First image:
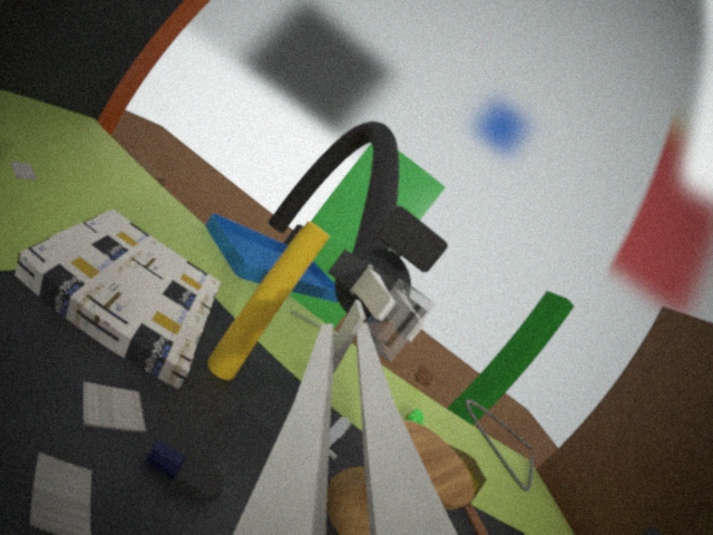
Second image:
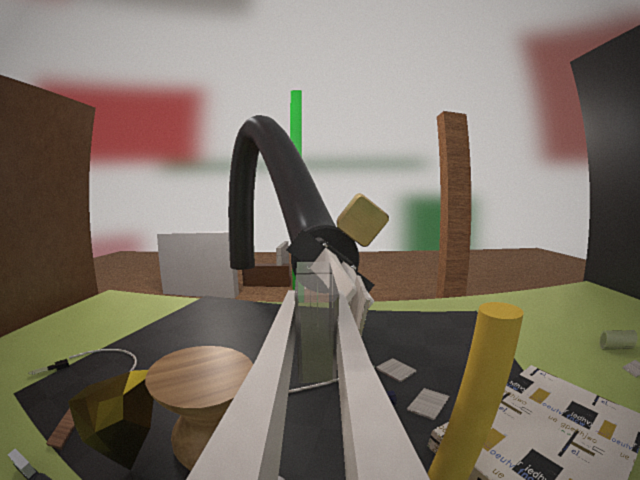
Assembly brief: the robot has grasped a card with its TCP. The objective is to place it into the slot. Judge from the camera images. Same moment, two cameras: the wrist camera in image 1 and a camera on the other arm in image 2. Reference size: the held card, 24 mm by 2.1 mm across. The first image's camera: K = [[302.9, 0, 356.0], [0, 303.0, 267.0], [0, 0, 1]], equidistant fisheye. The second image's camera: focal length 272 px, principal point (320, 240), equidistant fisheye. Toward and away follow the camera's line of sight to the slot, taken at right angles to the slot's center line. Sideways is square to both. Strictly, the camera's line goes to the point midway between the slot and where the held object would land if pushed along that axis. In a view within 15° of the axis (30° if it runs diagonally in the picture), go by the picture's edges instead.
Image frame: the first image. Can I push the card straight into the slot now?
No. Swing the card's back end 2° away from the camera, pivoting on its leading end. Roll it 9° clockwise, as seen from its back end. Move the card 23 mm right and 15 mm away from the camera. Then guide it straight in.
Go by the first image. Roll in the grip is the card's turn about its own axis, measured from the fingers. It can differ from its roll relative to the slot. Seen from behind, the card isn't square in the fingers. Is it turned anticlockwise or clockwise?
clockwise
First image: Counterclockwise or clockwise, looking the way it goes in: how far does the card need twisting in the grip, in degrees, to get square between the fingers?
counterclockwise, 30 degrees
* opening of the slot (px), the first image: (403, 326)
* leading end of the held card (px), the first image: (345, 323)
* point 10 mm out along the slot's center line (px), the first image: (408, 332)
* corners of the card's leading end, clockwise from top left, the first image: (356, 299), (360, 301), (334, 347), (330, 345)
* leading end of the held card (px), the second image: (362, 321)
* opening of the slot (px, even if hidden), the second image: (313, 299)
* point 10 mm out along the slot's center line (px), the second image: (312, 290)
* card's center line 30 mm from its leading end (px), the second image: (354, 295)
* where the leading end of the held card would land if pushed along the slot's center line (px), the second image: (363, 324)
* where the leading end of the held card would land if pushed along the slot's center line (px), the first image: (345, 322)
